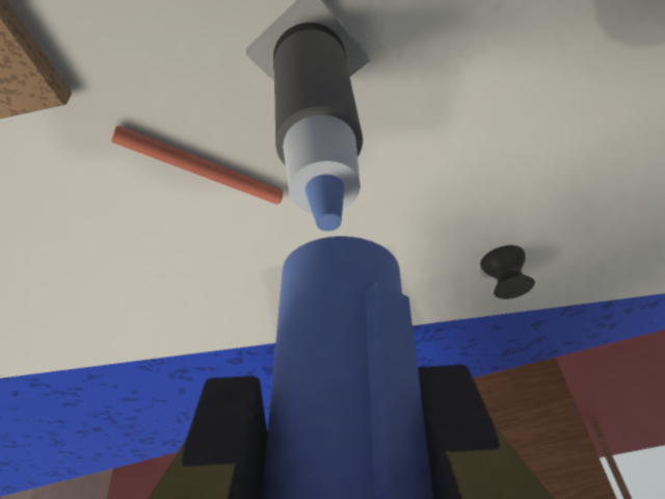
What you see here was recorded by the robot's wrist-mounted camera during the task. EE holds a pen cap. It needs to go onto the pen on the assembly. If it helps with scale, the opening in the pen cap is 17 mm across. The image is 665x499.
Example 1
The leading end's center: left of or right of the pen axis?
right

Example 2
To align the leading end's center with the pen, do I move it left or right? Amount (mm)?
left, 1.0 mm

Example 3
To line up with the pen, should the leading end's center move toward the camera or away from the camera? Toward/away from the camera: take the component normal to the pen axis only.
away

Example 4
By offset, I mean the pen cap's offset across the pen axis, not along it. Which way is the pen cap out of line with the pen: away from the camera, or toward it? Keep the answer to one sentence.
It is out of line toward the camera.

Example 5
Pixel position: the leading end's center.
(340, 272)

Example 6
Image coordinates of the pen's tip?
(328, 222)

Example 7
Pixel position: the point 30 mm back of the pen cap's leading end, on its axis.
(342, 469)

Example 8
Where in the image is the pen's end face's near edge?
(327, 214)

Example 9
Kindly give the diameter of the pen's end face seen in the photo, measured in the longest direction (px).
25 px

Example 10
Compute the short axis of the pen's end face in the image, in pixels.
17 px

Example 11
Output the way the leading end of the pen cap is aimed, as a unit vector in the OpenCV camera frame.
[0.00, -0.78, 0.63]

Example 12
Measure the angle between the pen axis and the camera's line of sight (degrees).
47°

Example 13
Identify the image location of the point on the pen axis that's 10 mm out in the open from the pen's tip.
(333, 265)

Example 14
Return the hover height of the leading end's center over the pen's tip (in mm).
12.9 mm

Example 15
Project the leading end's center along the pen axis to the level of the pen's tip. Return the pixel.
(333, 216)

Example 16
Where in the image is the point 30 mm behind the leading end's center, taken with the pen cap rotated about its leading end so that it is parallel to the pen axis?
(365, 467)

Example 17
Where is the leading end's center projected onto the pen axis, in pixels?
(335, 279)
